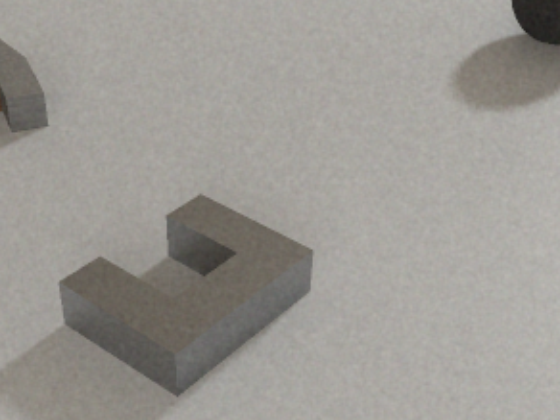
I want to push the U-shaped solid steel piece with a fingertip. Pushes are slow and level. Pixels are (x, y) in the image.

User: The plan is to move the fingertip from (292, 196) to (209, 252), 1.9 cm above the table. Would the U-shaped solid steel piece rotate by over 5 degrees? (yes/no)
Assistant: yes

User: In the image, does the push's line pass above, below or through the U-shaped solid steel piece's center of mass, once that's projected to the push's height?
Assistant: Above it

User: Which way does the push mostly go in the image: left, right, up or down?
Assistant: left
